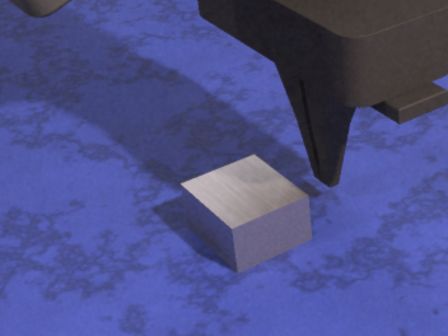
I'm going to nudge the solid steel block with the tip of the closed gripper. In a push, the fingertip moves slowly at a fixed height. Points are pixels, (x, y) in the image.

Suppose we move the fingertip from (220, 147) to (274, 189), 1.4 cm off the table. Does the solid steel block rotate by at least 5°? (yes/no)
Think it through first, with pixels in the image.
In the image, it goes mostly right.
The center of mass is at (246, 211). Projected to the push's height, it's at (245, 203).
The push's line passes above the center of mass.
Pushing right, above the center of mass, turns it clockwise.
Answer: yes
